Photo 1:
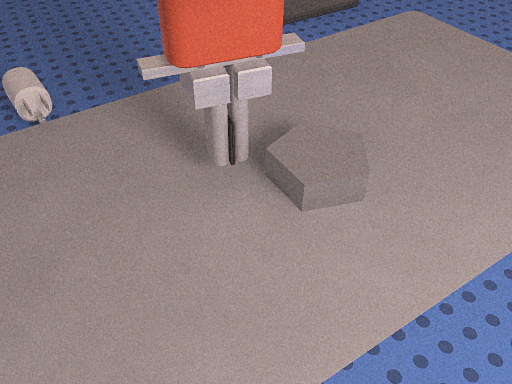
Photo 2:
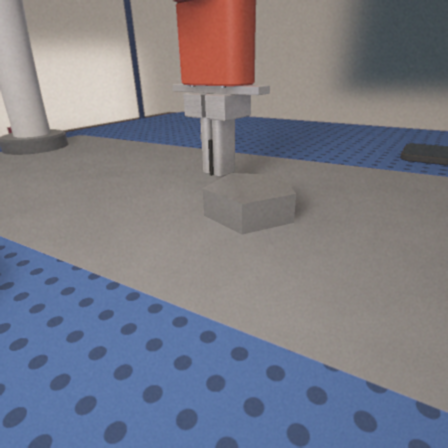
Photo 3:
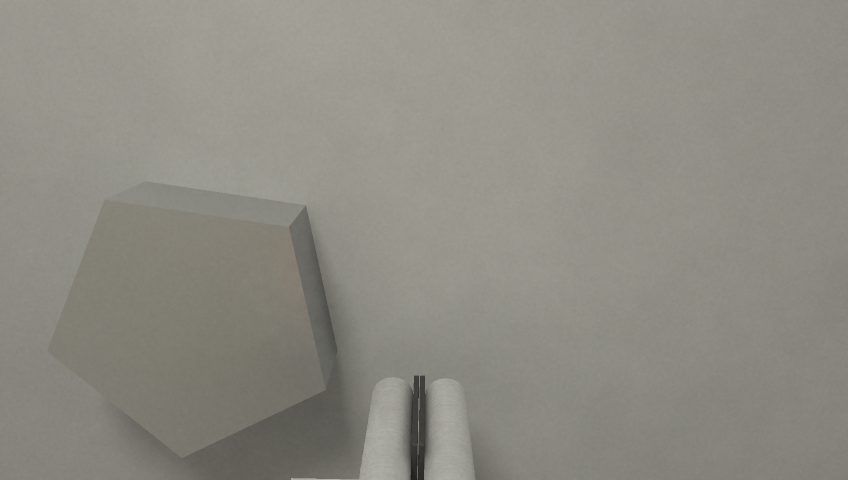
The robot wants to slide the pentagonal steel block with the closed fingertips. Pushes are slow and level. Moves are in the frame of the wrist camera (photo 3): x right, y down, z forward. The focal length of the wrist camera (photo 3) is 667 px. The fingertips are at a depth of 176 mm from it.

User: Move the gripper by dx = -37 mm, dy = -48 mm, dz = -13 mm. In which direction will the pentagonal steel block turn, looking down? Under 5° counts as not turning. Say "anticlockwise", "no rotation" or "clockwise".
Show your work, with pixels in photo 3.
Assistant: The push goes from [418, 416] to [267, 233].
In photo 3, it goes mostly up.
The center of mass is at [205, 311]. Projected to the push's height, it's at [199, 318].
The push's line passes right of the center of mass.
Pushing up, right of the center of mass, turns it counterclockwise.
Answer: anticlockwise

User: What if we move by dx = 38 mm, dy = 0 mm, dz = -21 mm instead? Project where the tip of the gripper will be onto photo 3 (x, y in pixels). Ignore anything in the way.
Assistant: [580, 440]
